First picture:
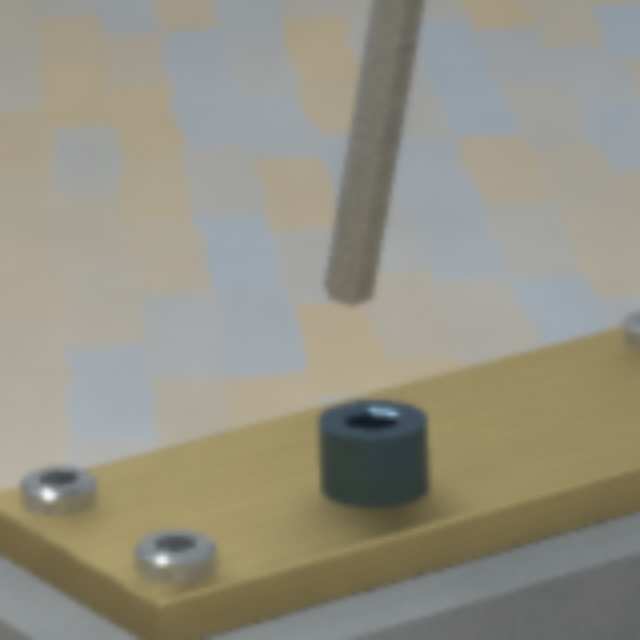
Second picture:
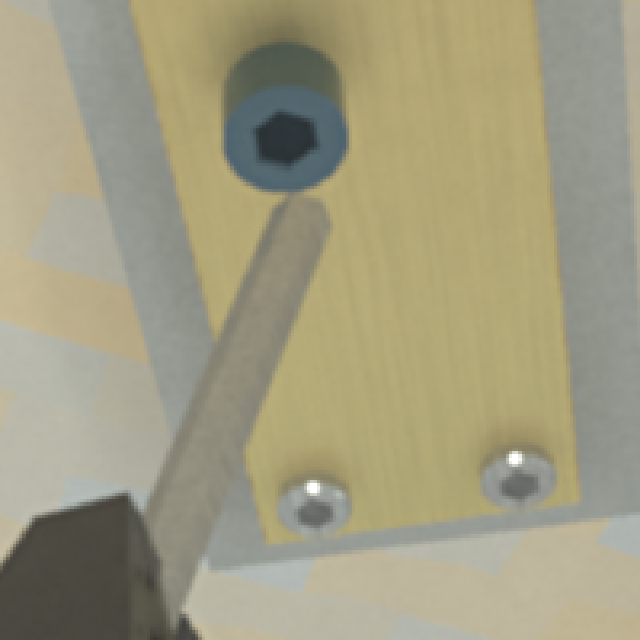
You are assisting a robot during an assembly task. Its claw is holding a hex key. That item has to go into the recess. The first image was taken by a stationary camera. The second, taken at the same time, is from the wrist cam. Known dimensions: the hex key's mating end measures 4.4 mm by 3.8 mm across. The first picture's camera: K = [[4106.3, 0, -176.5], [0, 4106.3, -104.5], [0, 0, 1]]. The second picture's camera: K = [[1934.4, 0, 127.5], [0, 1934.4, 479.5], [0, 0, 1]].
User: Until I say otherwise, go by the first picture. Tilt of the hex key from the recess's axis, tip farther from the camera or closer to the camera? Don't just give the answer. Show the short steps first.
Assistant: If it were straight, the hex key would be seen about 71° from end-on
It's seen about 58° from end-on
Its rear end leans 71 - 58 = 13° closer to the camera, so its tip points farther from the camera
So: farther
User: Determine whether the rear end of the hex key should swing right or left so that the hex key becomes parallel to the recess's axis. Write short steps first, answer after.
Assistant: Tip at (347, 294)
20 mm back along its center line: (382, 95)
If it were straight, that would be at (339, 71)
The difference has a component of 41.5 px right
At about 11.89 px/mm, that's 41.5 / 11.89 = 3.5 mm
Its rear end leans asin(3.5 / 20) = 10° that way, so its tip points left
So: left
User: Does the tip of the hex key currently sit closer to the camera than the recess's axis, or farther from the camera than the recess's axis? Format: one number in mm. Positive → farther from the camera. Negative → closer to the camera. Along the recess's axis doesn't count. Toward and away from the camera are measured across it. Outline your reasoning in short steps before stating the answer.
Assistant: The first picture: tip at (347, 294), recess at (372, 419)
The second picture: tip at (304, 214), recess at (285, 141)
Let g be the gap along the axis, d the offset away from the first picture's camera, and s the offset to the right in the first picture
s ≈ -1.7 mm
In the first picture it looks 10.7 mm out along the axis: 0.94 g + 0.35 d = 10.7
In the second picture it looks 1.1 mm across the axis (right is positive): 0.89 d - 0.46 s = 1.1
Solving: g = 11.2 mm, d = 0.4 mm
So: 0.4
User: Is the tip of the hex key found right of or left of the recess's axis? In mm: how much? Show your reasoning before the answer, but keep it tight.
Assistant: Tip at (347, 294), recess at (372, 419)
Gap along the axis ≈ 11.4 mm
Pushed straight in, it lands at (352, 418)
Its miss has a component of 19.8 px left
Scale that way ≈ 11.59 px/mm
Offset = 19.8 / 11.59 = 1.7 mm
So: 1.7 mm left
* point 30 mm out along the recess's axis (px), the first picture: (360, 87)
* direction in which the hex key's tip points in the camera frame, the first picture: [-0.09, 0.88, 0.46]
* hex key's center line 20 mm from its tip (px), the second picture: (224, 407)
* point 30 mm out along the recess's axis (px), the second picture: (297, 403)
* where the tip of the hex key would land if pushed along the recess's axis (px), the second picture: (299, 125)
